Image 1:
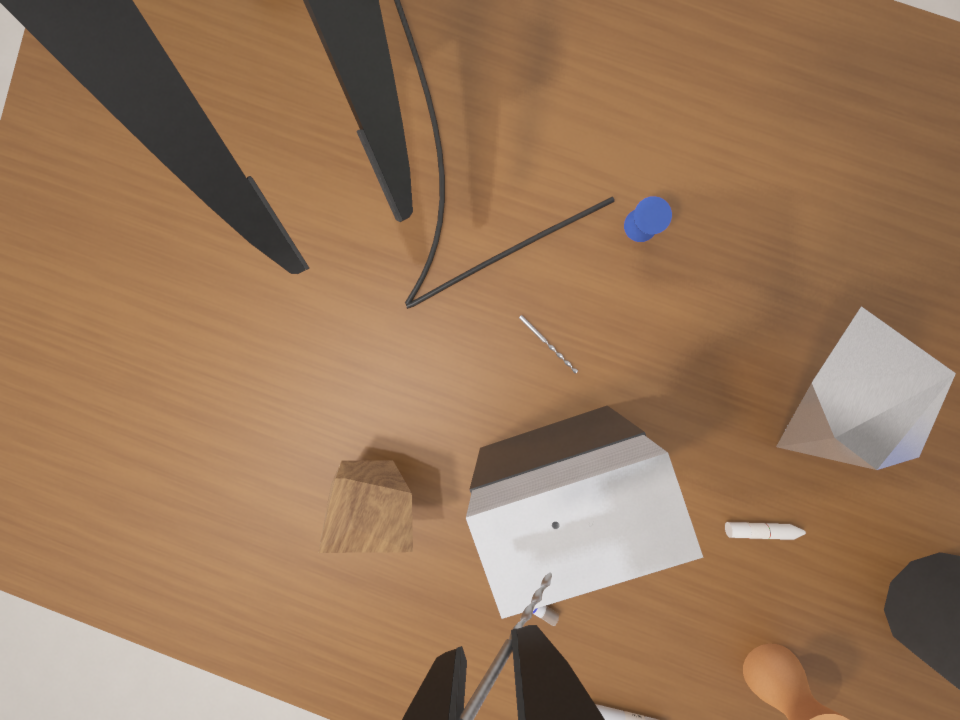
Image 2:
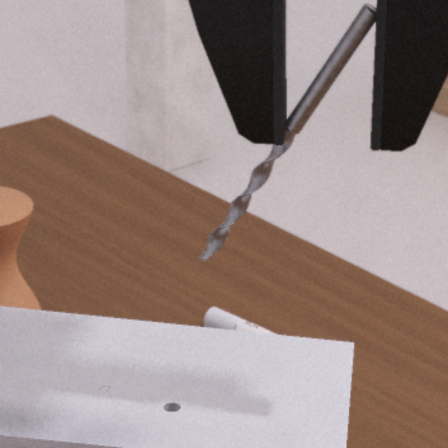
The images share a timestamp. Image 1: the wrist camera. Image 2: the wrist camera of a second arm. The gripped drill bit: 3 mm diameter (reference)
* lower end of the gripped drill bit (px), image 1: (550, 575)
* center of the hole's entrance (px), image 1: (555, 525)
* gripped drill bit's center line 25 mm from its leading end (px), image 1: (517, 631)
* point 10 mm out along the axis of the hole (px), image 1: (558, 537)
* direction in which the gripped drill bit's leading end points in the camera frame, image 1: [0.50, -0.18, 0.84]
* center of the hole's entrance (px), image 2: (171, 406)
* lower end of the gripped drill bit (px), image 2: (204, 257)
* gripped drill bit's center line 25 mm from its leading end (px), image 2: (276, 150)
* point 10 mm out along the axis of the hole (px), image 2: (171, 364)
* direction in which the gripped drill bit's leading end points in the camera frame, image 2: [-0.56, 0.64, 0.53]
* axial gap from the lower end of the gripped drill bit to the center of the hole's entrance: 34.1 mm
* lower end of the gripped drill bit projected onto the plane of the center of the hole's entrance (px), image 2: (201, 411)
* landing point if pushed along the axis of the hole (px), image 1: (541, 528)

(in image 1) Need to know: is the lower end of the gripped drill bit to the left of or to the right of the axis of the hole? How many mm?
6.0 mm left

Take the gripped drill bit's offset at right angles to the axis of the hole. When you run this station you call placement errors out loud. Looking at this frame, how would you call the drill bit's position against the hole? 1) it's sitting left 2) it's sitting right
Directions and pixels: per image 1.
1

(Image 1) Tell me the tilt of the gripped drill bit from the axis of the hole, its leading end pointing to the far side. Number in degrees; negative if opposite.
-3

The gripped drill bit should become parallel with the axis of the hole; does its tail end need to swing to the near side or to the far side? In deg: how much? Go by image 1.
3° to the near side

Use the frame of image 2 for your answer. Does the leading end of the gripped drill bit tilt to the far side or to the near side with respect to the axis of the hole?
far side
